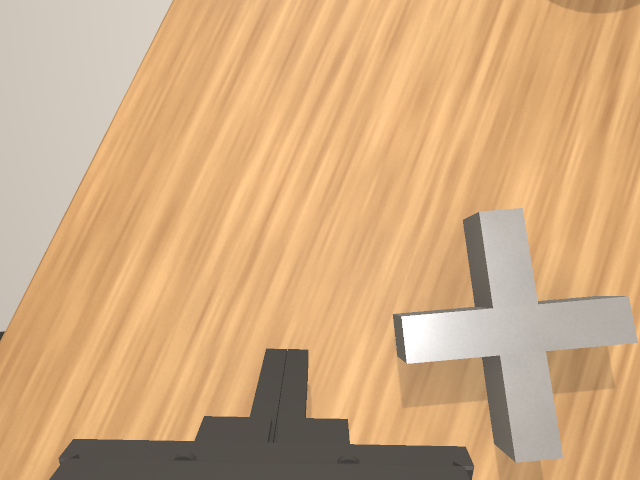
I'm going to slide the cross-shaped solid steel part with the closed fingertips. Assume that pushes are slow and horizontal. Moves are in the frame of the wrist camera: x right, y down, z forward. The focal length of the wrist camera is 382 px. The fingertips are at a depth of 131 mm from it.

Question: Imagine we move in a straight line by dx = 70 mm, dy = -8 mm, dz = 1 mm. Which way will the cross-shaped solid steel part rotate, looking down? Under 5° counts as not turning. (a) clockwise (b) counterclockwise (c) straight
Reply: c

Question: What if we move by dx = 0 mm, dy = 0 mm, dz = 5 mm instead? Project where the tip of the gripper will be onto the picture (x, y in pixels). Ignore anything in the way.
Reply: (288, 353)

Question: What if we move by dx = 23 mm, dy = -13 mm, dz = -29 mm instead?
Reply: (366, 341)
